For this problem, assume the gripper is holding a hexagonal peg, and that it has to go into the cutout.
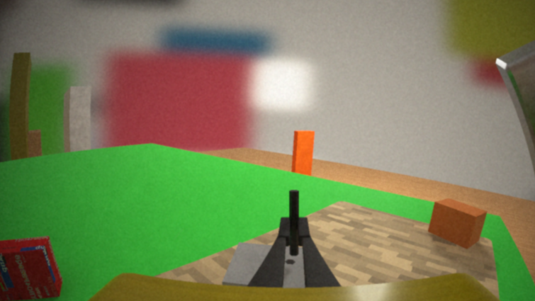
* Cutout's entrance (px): (290,261)
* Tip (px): (294,254)
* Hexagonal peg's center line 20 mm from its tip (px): (294,230)
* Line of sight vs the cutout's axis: 58 deg
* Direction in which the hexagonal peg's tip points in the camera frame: [0.00, 0.99, 0.16]
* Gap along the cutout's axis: 7 mm
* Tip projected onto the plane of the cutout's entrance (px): (293,262)
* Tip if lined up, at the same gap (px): (290,253)
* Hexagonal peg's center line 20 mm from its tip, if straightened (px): (295,230)
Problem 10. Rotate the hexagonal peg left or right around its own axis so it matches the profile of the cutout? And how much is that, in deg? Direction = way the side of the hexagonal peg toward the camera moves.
Hard to tell from this view: probably between 42 deg left and 7 deg right. I'd look again from closer, or from another side.
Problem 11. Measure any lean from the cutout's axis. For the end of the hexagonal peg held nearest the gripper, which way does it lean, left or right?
left
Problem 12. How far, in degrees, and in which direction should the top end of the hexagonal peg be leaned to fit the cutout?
4° to the right
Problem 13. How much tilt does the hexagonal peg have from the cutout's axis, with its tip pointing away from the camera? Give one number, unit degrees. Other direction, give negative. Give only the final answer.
-3
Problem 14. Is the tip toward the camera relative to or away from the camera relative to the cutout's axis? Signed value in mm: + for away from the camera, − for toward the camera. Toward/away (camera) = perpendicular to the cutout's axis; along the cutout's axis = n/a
0
